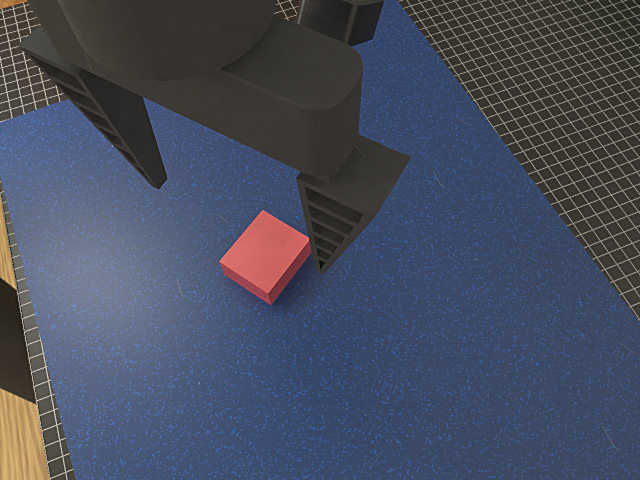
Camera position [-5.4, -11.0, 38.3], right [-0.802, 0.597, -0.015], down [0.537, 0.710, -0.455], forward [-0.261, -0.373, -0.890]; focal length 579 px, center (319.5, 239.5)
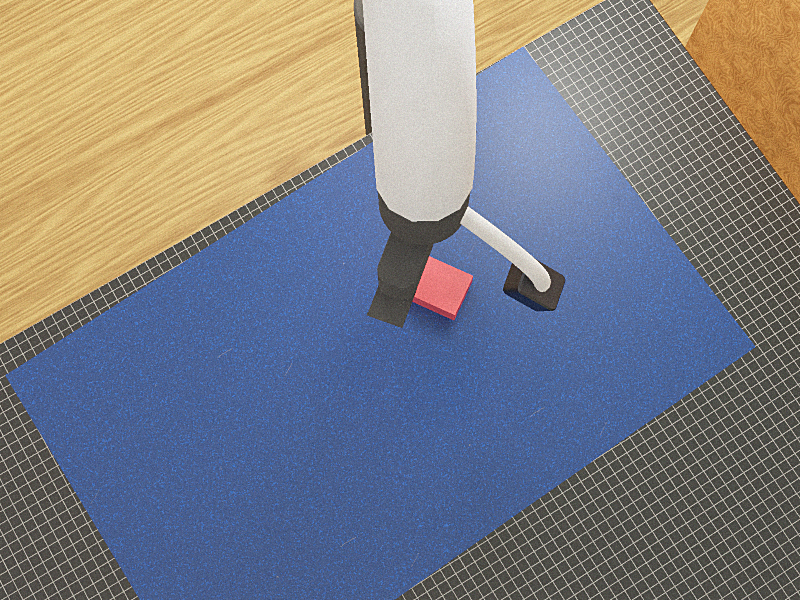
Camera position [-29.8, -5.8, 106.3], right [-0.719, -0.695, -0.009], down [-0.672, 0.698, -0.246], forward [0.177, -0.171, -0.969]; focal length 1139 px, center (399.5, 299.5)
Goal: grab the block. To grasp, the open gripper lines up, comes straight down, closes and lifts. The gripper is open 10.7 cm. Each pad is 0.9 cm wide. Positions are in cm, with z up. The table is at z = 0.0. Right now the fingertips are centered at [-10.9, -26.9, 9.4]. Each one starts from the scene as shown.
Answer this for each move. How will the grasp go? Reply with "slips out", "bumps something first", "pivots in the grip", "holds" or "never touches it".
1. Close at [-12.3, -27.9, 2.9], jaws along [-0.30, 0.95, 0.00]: never touches it
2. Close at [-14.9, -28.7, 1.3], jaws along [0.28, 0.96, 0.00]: slips out
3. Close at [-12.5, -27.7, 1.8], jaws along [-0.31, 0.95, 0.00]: holds
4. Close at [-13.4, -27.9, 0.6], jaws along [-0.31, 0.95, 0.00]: holds
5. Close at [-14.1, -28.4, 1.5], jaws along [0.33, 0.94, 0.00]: slips out
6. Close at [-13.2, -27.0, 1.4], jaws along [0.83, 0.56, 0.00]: holds
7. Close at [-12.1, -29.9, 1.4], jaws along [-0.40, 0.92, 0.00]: holds
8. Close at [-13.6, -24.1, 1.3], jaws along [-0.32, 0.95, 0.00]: bumps something first
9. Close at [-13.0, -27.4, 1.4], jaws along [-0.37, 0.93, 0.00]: holds
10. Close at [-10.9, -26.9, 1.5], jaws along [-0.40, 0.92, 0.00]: holds
